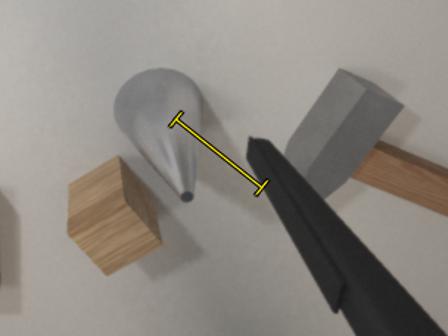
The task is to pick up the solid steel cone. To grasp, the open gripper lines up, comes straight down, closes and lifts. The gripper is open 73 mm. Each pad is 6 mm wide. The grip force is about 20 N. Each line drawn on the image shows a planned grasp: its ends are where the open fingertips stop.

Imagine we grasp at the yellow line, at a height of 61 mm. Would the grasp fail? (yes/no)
yes
